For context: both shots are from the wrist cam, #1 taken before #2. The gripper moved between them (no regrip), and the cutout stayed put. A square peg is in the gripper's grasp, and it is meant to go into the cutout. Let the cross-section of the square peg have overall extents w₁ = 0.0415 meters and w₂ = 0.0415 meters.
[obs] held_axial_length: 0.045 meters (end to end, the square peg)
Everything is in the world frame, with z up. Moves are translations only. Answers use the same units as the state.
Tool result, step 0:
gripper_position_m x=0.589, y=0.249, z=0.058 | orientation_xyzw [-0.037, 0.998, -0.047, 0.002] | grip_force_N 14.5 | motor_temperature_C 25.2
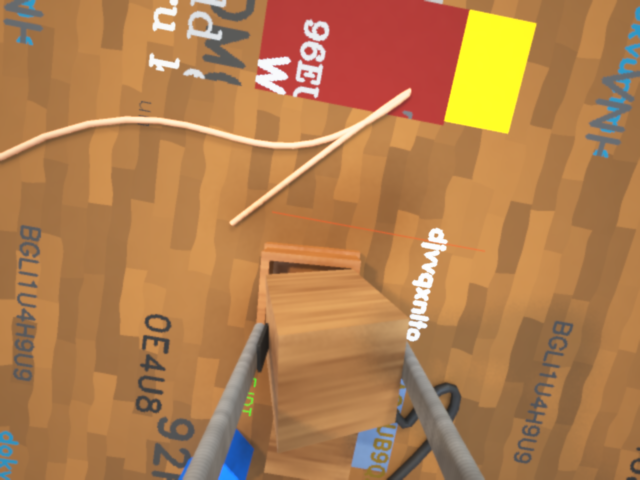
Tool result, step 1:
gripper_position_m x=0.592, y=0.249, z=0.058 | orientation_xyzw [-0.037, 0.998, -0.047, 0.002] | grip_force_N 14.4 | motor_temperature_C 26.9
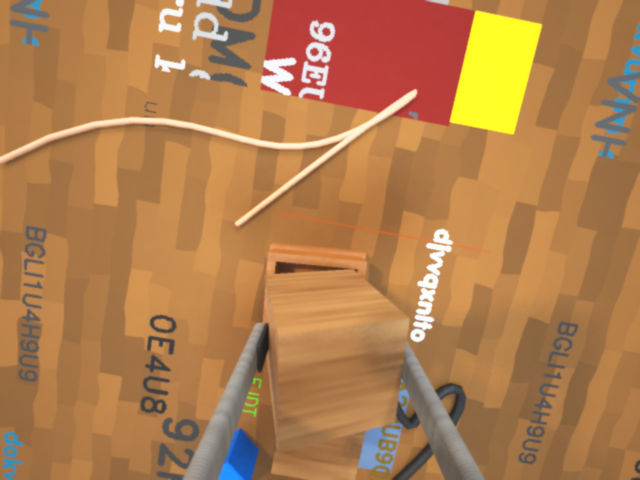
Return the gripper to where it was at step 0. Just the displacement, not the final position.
x=-0.003, y=0.000, z=0.000
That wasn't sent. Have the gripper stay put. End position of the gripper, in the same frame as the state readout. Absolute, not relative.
x=0.592, y=0.249, z=0.058
